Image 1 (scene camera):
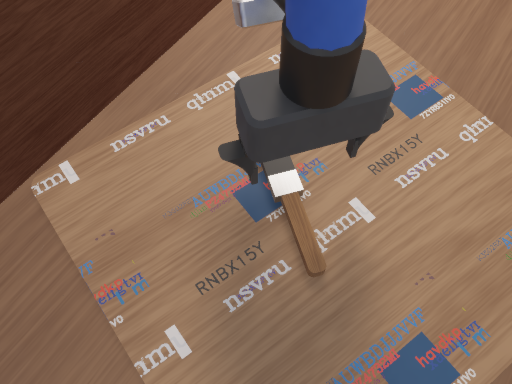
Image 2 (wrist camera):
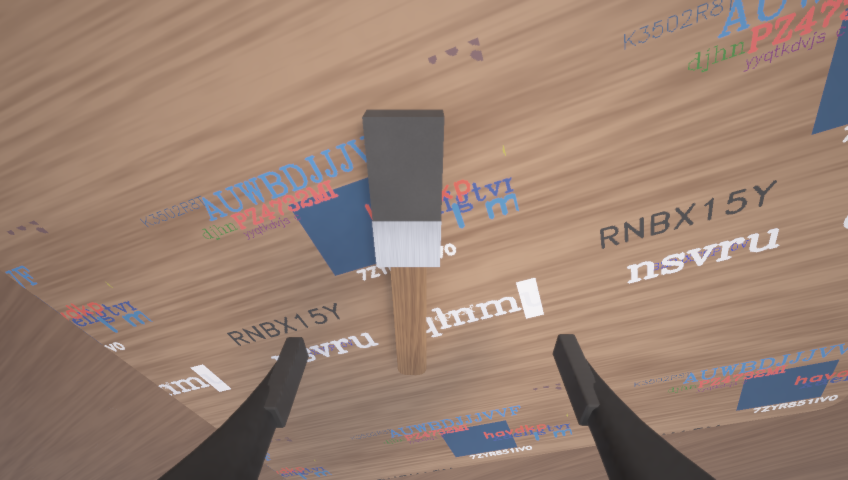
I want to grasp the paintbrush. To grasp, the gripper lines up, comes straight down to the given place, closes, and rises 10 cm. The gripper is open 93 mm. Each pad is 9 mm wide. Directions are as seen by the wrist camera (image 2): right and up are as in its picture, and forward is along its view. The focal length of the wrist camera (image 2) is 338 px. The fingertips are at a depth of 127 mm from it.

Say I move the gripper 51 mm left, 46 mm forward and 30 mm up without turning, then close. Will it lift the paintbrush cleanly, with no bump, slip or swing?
No.

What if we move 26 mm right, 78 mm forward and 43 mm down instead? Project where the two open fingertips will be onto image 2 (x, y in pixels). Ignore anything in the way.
(394, 377) and (548, 376)

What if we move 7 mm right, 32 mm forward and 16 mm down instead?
(344, 358) and (541, 356)

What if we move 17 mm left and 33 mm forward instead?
(294, 324) and (491, 322)
